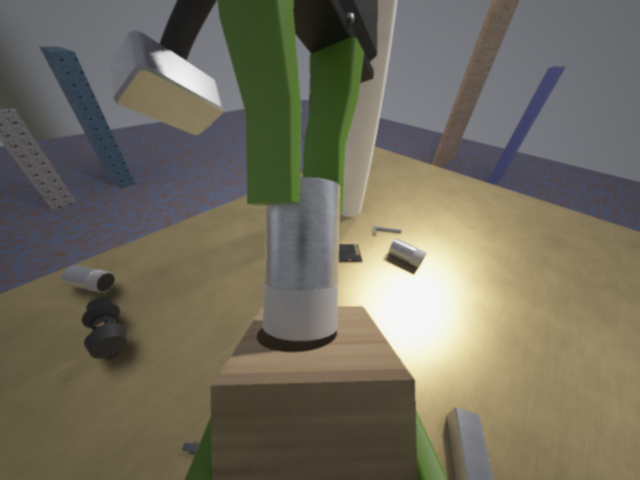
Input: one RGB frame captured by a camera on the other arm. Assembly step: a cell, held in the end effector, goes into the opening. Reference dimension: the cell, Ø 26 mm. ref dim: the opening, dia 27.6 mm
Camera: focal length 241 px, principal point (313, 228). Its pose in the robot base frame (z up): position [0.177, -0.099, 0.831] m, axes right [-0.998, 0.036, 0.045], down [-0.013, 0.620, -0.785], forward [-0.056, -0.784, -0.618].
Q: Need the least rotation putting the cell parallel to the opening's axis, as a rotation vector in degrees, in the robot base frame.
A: [-2, 2, 2]
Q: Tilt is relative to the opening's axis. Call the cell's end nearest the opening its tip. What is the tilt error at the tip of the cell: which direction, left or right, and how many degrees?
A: Left, 3°
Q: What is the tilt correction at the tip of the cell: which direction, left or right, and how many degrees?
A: Right, 3°
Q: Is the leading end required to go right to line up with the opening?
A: no
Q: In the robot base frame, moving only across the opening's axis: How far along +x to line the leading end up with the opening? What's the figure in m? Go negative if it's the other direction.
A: 0.001
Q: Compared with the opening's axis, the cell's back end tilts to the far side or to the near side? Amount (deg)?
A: far side, 1°
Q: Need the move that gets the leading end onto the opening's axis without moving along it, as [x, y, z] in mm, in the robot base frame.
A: [1.1, 1.4, 1.0]
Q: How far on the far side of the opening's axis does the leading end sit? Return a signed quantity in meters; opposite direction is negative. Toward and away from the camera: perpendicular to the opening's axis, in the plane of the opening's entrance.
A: 0.002
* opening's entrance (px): (297, 332)
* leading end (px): (300, 325)
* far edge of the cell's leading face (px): (299, 314)
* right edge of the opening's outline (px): (336, 330)
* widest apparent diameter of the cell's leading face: 74 px
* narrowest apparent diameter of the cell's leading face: 28 px
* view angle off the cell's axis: 70°
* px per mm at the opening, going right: 2.9
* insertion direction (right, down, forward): [0.02, 1.00, 0.00]
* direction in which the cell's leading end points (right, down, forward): [-0.02, 1.00, -0.03]
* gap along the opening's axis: 0.001 m
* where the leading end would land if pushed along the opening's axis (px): (300, 329)
